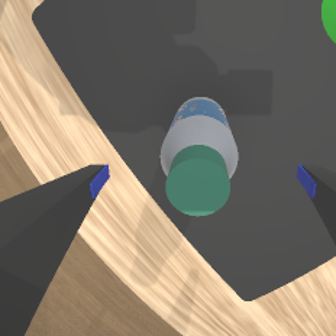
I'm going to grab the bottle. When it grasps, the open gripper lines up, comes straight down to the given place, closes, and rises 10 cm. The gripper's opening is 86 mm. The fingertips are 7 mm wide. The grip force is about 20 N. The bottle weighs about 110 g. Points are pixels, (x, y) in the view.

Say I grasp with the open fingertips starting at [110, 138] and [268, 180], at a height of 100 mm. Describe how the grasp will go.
It's held firmly, and lifts cleanly.
